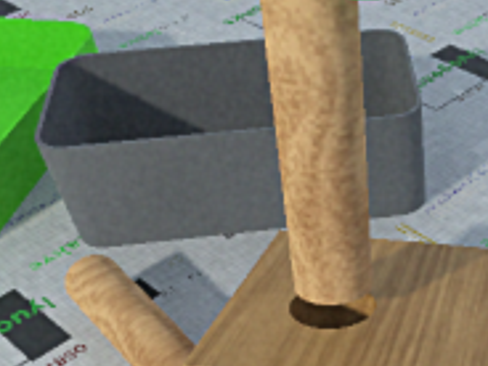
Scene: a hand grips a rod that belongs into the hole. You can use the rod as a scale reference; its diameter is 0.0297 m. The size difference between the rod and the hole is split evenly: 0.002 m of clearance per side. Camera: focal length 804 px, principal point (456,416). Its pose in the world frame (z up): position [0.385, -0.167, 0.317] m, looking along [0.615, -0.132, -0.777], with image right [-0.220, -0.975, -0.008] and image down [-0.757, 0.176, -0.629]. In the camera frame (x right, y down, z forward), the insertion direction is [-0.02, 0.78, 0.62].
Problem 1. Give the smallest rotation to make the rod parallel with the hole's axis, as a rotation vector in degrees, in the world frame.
[0, 0, 0]
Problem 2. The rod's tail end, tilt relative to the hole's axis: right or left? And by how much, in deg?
0.2 deg left
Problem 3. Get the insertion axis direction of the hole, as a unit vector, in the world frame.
[-0.20, 0.08, -0.98]
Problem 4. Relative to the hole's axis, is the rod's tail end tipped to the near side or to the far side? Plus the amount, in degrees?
0.1 deg to the far side
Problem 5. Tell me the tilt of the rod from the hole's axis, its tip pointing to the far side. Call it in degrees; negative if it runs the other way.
-0.1
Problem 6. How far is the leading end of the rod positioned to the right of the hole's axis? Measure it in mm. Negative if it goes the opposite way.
1
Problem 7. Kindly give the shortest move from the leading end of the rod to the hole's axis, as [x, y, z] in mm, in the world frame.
[-0.3, 1.1, 0.1]
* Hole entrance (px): (332,305)
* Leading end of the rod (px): (333,284)
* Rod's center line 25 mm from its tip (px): (328,223)
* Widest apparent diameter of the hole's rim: 87 px
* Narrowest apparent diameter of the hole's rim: 44 px
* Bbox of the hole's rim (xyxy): [289, 284, 375, 329]
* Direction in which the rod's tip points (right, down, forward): [-0.02, 0.78, 0.62]
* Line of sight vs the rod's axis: 61.0 deg
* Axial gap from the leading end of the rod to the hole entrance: 9 mm
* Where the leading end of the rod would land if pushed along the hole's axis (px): (335,305)
